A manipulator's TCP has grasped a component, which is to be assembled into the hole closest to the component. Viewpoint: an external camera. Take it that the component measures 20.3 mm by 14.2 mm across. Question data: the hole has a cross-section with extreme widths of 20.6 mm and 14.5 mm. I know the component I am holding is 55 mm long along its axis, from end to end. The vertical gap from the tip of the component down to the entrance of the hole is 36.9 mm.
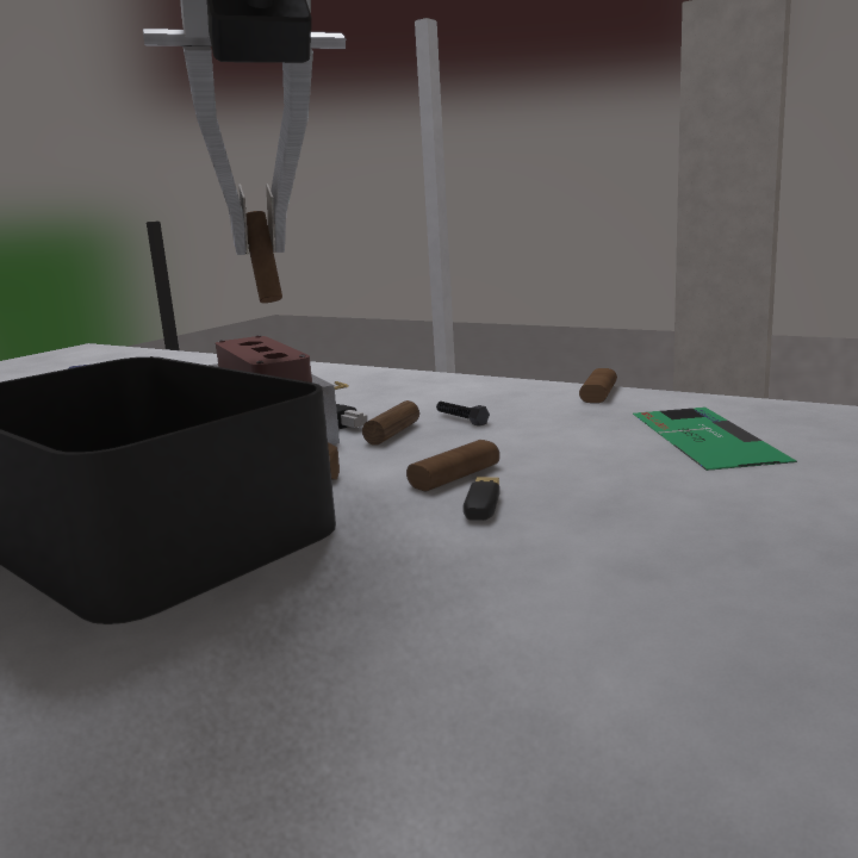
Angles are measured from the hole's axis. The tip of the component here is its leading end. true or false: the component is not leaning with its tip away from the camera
true
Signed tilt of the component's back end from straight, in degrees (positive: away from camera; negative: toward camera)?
+17°
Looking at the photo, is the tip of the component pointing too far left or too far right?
It's pointing too far right.
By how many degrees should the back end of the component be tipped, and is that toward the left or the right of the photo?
5°, toward the right.
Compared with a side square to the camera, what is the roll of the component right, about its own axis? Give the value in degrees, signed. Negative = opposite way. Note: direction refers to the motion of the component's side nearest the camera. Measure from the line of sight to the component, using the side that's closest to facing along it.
6
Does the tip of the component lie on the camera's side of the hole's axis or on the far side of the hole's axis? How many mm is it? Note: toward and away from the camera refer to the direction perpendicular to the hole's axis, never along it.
Unclear from this view: somewhere between 17.0 mm to the camera's side and 2.0 mm to the far side. I'd look again from closer, or from another side.
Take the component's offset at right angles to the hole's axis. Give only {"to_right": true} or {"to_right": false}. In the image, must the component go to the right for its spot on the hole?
{"to_right": false}
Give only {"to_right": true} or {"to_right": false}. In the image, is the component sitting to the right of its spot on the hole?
{"to_right": true}
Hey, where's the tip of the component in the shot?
(271, 299)
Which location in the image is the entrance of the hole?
(275, 355)
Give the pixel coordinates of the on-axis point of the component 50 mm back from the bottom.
(255, 222)
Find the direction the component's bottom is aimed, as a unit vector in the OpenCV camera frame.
[0.20, 0.98, 0.01]
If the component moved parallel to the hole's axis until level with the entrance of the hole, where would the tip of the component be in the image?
(277, 356)
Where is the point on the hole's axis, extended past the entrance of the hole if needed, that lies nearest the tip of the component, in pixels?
(268, 299)
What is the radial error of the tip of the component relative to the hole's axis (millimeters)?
4.1 mm
